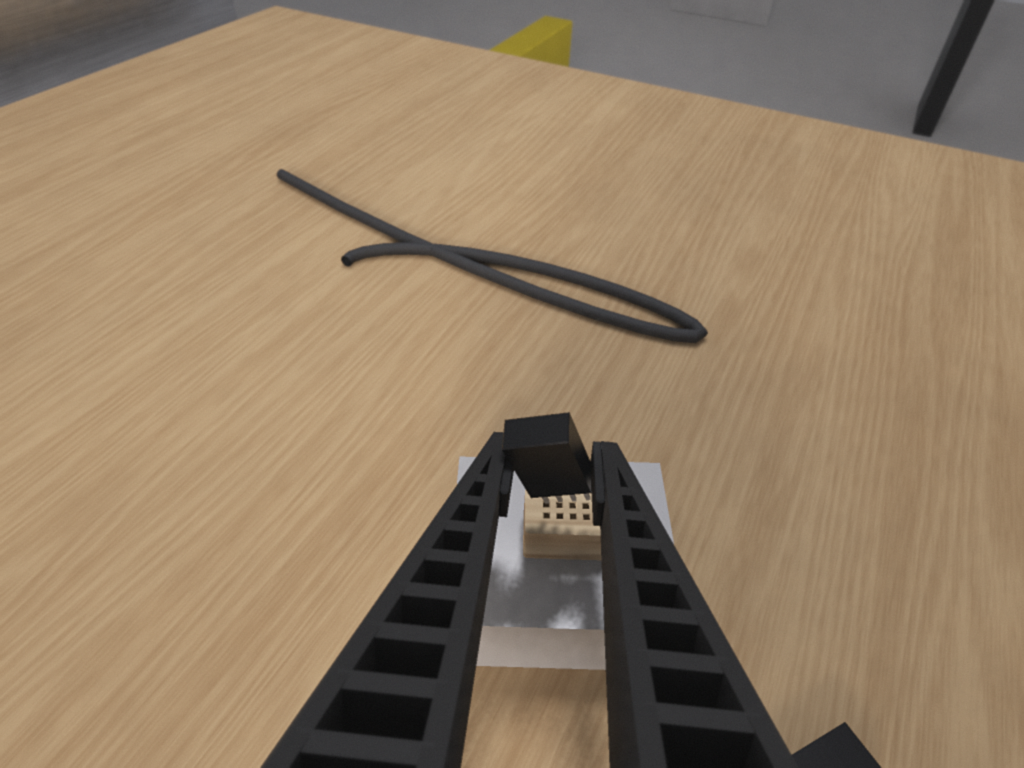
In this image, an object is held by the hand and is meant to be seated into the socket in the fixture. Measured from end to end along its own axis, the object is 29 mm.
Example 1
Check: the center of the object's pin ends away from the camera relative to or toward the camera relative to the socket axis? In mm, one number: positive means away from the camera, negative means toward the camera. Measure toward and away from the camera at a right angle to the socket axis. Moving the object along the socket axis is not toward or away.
-3.0
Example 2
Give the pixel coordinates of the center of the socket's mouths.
[566, 510]
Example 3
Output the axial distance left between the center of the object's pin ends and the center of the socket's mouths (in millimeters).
11.2 mm
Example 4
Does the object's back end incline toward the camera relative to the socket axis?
Yes
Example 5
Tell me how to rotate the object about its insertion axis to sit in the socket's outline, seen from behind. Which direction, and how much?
Counterclockwise, 4 degrees
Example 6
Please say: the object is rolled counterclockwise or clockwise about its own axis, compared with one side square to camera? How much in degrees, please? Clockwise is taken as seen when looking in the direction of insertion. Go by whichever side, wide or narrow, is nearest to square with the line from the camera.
Clockwise, 25 degrees
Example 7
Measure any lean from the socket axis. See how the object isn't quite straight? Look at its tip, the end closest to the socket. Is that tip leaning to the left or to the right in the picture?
Right
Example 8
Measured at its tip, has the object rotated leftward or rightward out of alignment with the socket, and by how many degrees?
Rightward, 17°
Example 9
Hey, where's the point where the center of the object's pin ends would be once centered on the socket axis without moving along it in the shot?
[569, 484]
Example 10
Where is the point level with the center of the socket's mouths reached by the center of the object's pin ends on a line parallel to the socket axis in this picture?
[564, 519]
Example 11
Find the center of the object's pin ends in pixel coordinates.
[567, 493]
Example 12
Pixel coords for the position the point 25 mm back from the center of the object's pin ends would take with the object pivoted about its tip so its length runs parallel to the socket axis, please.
[577, 426]
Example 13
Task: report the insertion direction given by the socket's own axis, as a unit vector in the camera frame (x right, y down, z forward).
[-0.03, 0.72, 0.69]
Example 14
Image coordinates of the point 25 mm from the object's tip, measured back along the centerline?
[540, 441]
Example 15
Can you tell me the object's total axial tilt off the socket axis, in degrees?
21 degrees
